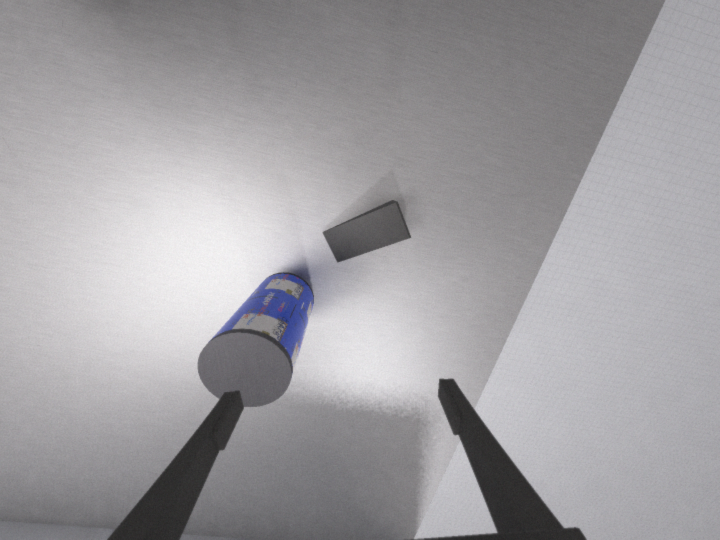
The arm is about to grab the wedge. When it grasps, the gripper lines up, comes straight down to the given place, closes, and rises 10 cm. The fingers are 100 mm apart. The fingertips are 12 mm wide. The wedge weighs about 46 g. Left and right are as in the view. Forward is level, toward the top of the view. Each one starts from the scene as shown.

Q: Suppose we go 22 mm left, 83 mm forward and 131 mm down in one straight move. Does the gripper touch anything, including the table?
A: No.

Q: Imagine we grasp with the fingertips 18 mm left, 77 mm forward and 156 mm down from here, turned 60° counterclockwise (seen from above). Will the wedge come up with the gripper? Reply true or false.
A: false

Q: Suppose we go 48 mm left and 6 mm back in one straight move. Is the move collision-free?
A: Yes

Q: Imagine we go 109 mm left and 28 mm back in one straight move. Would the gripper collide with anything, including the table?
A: No.
